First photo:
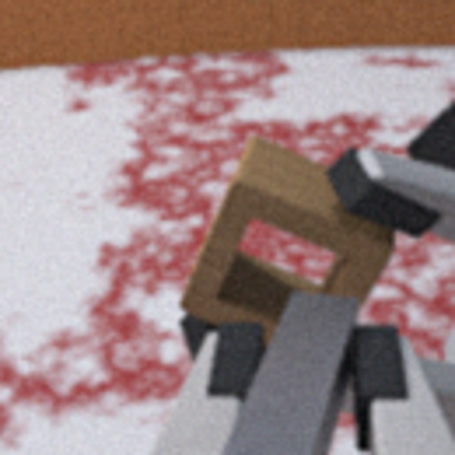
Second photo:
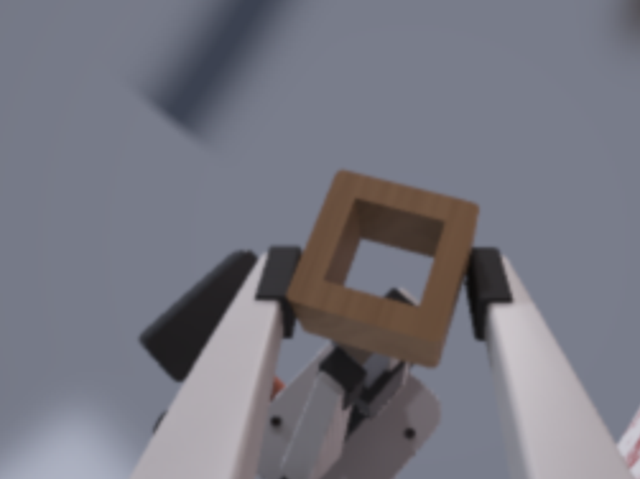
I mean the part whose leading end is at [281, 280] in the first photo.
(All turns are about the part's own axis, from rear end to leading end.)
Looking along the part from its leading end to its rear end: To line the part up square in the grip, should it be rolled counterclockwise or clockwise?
clockwise
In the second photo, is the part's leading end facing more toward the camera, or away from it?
away
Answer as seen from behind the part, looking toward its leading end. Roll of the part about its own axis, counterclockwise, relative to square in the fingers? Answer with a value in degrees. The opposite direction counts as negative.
-17
